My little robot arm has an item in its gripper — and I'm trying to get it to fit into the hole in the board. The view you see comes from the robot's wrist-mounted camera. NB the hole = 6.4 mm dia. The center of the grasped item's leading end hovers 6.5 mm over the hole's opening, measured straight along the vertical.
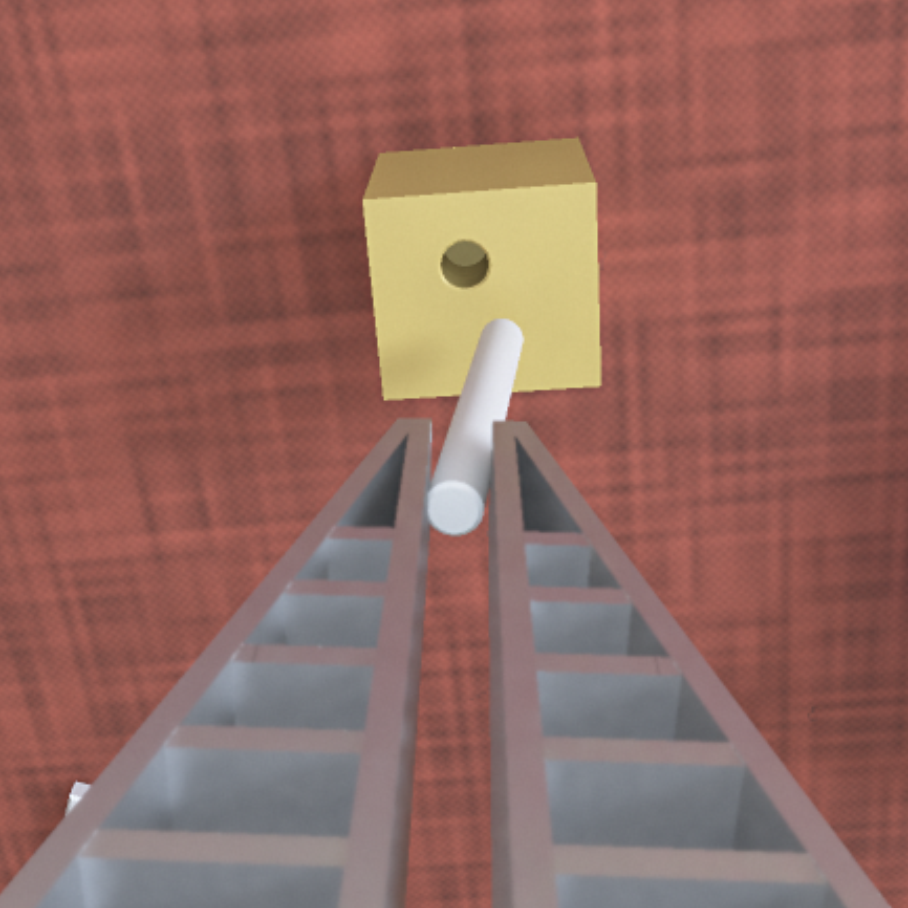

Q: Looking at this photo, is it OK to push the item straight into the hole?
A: Not yet. Tilt the item's rear end 6° right, pivoting on its leading end. Shift the item 5 mm left and 8 mm closer to the camera. Then guide it straight in.
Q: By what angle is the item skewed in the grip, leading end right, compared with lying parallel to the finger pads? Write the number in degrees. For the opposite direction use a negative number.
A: 6
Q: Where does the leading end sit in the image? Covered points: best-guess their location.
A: x=501, y=338
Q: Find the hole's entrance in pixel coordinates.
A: x=464, y=265
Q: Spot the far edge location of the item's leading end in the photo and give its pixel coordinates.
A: x=502, y=355
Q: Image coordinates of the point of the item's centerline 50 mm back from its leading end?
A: x=458, y=490
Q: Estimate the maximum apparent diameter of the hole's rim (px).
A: 48 px
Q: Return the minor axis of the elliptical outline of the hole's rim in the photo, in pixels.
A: 46 px
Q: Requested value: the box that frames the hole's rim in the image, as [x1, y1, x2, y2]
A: [440, 242, 488, 288]
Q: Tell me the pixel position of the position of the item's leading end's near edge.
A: x=501, y=321
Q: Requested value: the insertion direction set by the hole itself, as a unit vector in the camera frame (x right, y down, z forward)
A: [0.04, -0.43, 0.90]
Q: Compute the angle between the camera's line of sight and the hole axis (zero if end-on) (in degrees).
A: 16°
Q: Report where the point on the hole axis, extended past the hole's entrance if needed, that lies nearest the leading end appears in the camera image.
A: x=464, y=279
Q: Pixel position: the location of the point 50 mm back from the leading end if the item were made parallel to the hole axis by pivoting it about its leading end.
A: x=511, y=506
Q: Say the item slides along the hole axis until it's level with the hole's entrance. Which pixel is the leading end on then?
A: x=501, y=322
